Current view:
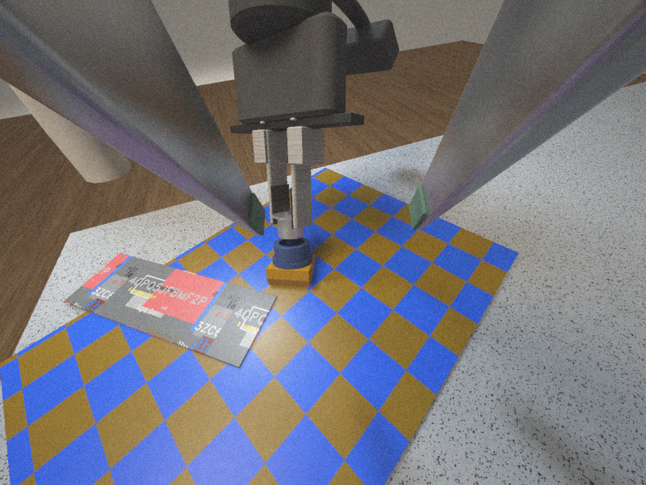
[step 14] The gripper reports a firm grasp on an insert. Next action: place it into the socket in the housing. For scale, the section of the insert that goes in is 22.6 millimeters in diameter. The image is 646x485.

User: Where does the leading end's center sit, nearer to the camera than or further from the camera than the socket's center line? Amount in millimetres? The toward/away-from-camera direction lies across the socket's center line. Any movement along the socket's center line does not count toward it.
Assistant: Hard to tell from this view: somewhere between 9.0 mm nearer and 4.0 mm further. I'd look again from closer, or from another side.
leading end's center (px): (291, 235)
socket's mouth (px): (291, 242)
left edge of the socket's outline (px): (278, 242)
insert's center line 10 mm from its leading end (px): (290, 224)
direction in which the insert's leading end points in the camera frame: [0.00, 0.95, 0.32]
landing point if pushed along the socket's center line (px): (291, 242)
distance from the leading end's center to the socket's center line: 0.2 mm
